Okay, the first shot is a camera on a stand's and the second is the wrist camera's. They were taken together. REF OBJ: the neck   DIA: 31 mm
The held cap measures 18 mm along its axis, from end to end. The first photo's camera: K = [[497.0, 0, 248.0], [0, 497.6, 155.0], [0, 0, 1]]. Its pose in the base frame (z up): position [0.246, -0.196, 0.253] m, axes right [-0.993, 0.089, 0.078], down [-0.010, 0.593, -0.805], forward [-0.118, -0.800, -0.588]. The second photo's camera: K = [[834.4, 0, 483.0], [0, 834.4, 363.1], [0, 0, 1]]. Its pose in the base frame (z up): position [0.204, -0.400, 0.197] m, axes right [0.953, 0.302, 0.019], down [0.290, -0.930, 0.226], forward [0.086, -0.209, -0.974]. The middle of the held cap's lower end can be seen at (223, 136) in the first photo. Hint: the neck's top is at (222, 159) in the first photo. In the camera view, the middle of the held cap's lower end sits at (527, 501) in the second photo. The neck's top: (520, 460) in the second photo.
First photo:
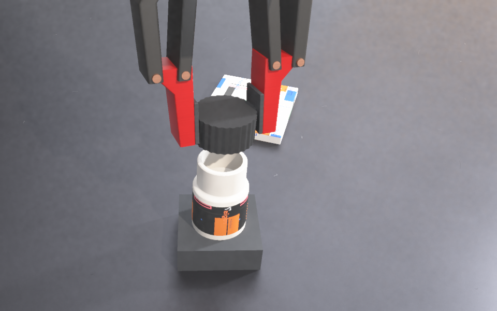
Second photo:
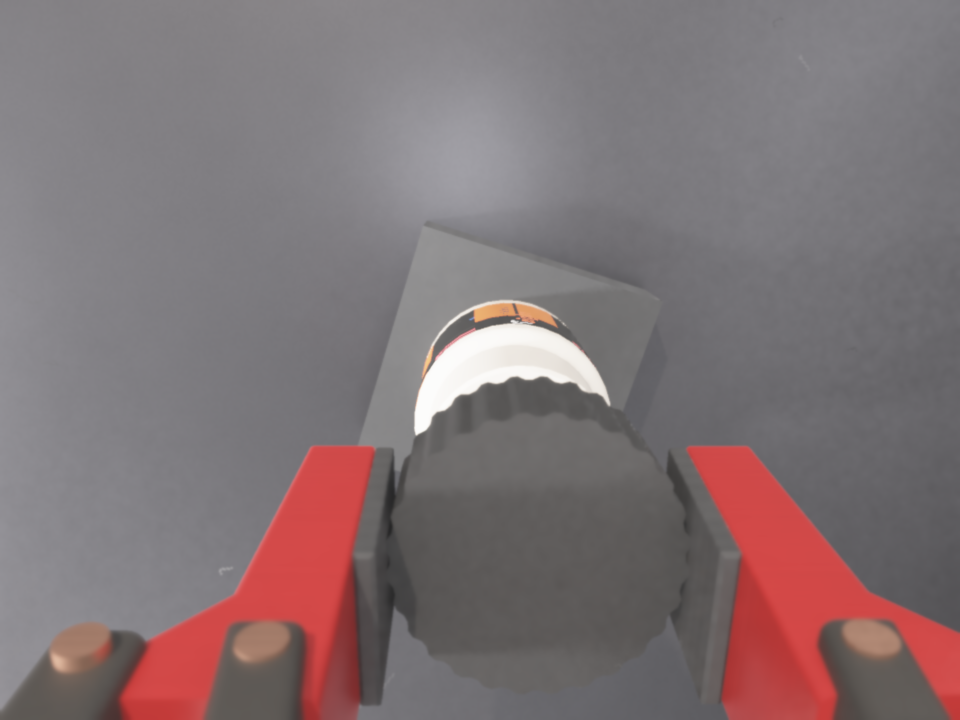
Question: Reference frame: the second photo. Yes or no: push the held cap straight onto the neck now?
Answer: Yes. It's lined up and straight, so push it straight on.
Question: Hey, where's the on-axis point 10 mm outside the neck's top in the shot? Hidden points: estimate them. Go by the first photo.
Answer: (223, 146)
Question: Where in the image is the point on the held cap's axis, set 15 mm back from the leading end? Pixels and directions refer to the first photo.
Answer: (225, 115)
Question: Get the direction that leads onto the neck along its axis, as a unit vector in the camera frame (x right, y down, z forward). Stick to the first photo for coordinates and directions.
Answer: [-0.08, 0.80, 0.59]
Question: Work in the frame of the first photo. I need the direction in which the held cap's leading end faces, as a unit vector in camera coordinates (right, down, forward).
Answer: [-0.08, 0.80, 0.59]
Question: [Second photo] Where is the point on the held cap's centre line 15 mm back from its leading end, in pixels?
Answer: (536, 548)
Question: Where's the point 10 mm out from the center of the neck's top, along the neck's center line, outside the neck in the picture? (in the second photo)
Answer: (524, 483)
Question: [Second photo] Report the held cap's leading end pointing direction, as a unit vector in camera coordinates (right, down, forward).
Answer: [-0.02, -0.23, 0.97]
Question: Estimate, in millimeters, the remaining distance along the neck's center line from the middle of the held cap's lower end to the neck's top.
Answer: 17 mm
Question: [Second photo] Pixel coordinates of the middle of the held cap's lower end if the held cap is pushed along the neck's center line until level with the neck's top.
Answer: (520, 461)
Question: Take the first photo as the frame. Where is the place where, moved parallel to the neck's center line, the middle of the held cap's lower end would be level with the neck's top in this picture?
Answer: (222, 159)
